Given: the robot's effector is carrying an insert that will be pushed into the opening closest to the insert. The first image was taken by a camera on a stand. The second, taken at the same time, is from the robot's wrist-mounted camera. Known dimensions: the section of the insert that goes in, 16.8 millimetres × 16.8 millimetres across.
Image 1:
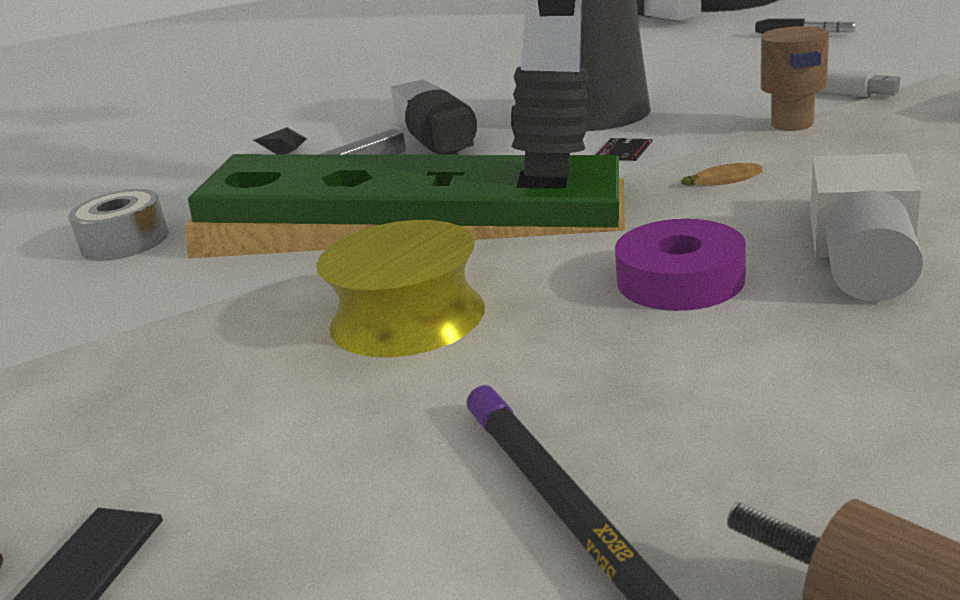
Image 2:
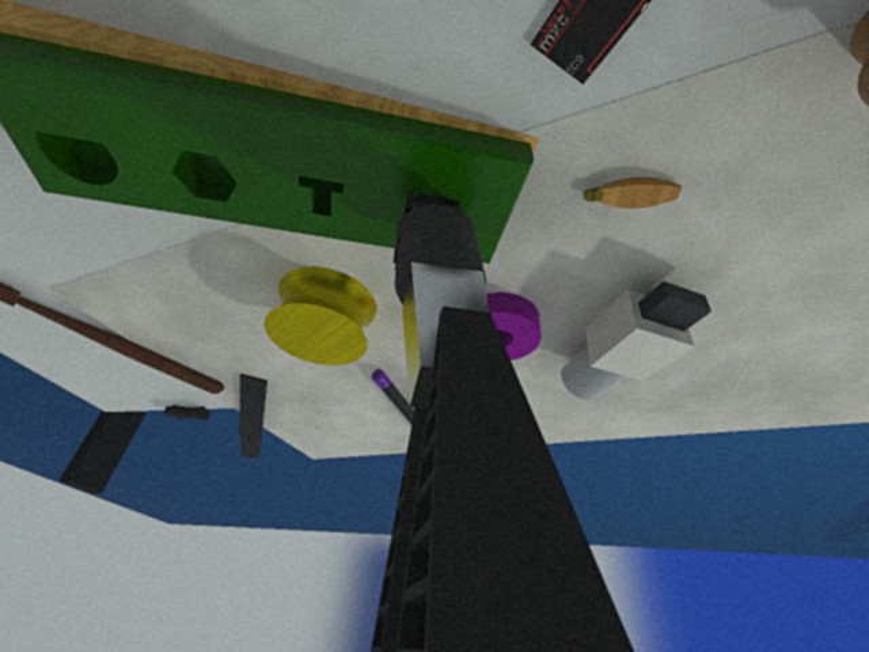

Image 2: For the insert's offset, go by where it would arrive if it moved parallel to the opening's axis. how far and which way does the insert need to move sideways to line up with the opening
1.8 mm left
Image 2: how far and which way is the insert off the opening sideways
1.8 mm right
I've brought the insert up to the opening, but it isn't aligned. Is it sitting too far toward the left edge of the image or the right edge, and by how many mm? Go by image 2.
The right edge, 1.8 mm
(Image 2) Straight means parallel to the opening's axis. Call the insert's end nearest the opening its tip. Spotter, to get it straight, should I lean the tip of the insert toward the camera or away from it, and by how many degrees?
Toward the camera, 9°
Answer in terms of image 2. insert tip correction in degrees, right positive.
4
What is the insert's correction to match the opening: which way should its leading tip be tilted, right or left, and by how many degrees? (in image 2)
Right, 4 degrees
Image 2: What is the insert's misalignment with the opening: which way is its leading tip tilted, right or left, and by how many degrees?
Left, 4 degrees
